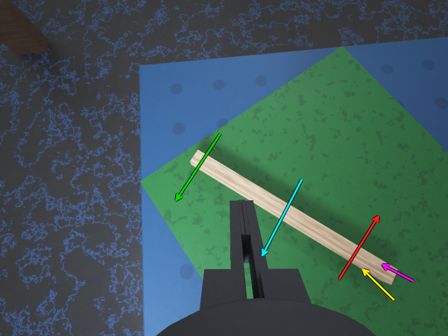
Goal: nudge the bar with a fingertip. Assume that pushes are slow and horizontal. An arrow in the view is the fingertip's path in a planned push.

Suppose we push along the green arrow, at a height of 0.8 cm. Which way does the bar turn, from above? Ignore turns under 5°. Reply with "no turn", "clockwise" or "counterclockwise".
counterclockwise
